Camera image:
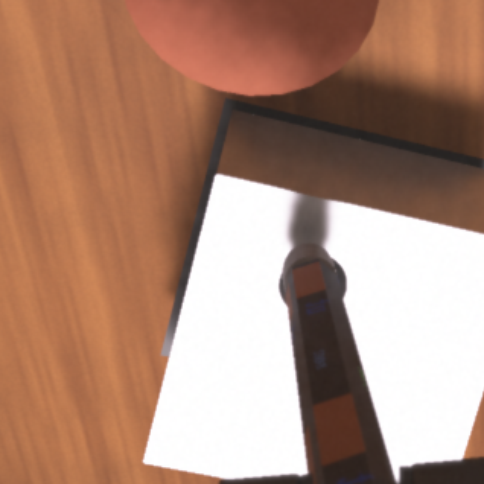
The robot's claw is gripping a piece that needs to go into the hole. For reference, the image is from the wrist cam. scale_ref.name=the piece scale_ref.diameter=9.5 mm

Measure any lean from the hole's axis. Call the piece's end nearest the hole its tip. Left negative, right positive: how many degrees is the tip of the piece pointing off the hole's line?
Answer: -3°
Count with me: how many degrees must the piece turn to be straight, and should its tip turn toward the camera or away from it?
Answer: 7 degrees, toward the camera.
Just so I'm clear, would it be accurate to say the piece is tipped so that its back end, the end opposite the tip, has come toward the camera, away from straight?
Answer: Yes
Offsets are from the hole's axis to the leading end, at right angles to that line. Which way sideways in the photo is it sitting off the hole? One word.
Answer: left
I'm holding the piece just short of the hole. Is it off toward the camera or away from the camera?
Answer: It's off toward the camera.
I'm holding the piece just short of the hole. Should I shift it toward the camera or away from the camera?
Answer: I should shift it away from the camera.
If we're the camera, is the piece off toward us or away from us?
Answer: toward us
